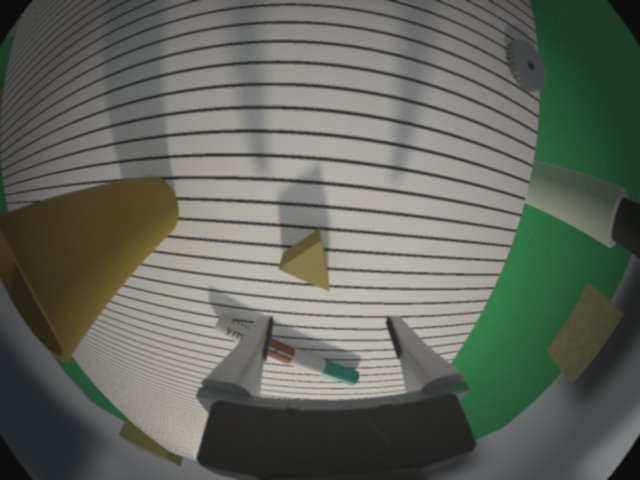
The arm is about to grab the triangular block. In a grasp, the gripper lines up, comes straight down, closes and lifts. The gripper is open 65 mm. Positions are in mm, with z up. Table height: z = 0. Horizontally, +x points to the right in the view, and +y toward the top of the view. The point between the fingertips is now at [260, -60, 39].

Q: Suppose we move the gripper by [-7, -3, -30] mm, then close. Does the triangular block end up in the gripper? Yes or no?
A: No
